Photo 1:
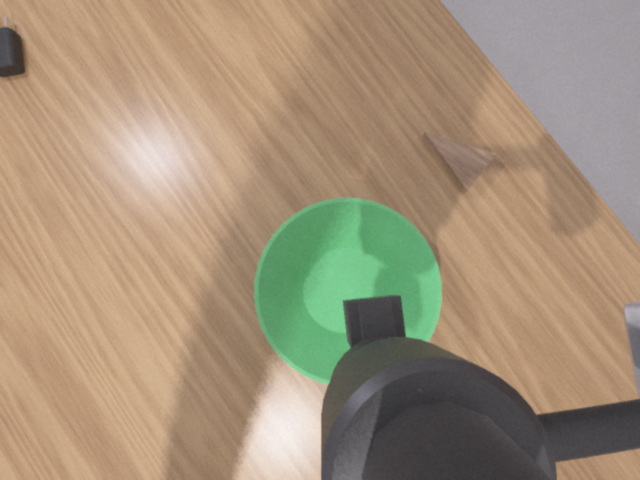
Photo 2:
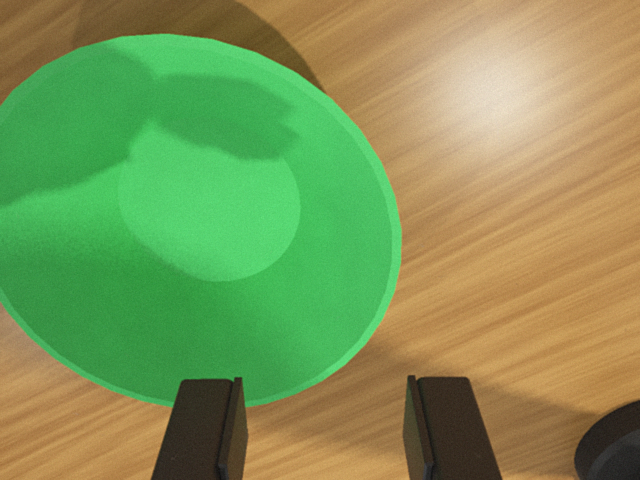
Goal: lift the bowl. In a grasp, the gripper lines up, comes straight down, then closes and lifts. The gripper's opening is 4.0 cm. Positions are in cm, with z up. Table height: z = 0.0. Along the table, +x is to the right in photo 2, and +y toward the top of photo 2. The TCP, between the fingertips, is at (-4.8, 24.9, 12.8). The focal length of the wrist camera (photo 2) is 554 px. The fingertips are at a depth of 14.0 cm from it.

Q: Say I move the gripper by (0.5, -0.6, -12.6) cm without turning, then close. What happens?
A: A finger hits the bowl on the way in.

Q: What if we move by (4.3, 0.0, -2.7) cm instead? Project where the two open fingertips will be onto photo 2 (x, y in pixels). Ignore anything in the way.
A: (403, 337) and (538, 335)
